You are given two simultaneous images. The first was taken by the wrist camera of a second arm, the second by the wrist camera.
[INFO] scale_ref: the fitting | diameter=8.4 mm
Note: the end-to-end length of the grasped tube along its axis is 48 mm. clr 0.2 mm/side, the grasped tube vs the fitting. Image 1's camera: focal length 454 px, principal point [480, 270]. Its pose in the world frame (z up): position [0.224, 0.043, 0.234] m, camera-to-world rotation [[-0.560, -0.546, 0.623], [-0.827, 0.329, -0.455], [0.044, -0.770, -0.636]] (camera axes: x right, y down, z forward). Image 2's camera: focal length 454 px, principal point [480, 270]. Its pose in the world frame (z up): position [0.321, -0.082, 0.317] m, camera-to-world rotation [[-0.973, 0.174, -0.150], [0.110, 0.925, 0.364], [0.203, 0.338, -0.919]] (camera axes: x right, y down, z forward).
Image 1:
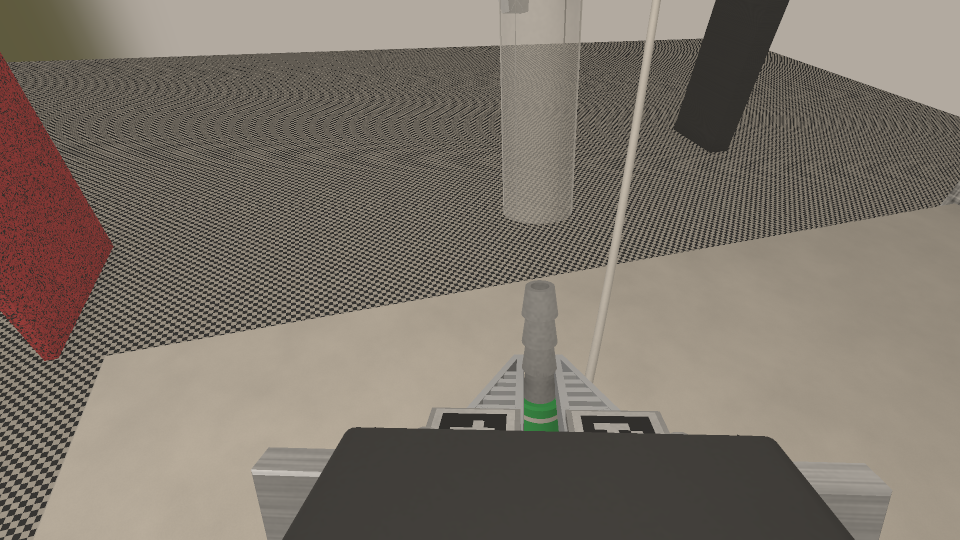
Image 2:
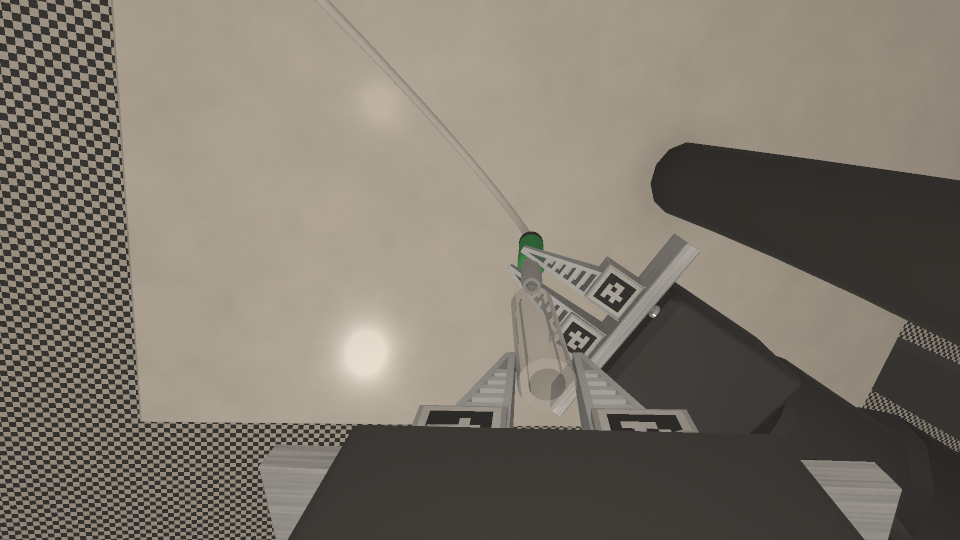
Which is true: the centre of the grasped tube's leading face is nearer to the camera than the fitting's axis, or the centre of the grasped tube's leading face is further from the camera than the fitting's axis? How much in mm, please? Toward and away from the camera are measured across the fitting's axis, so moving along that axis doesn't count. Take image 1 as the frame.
0.5 mm nearer
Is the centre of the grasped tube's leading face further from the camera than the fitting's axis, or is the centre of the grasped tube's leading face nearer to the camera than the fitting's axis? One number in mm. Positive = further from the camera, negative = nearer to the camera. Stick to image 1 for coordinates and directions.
-0.5
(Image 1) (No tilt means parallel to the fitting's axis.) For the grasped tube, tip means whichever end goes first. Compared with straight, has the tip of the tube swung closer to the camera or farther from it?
farther
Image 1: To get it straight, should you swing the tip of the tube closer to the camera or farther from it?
closer
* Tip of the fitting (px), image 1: [540, 286]
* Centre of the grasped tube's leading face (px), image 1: [537, 212]
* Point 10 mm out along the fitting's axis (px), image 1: [540, 243]
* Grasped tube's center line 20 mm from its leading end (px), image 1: [538, 111]
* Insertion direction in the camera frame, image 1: [0.04, 0.93, 0.38]
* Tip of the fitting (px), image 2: [531, 286]
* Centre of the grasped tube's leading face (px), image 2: [531, 304]
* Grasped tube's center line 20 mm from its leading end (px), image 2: [536, 331]
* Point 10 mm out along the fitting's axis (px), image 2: [531, 295]
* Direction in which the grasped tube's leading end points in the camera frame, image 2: [0.03, -0.32, 0.95]
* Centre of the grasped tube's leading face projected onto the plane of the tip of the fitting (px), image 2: [531, 288]
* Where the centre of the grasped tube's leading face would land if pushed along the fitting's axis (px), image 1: [536, 286]
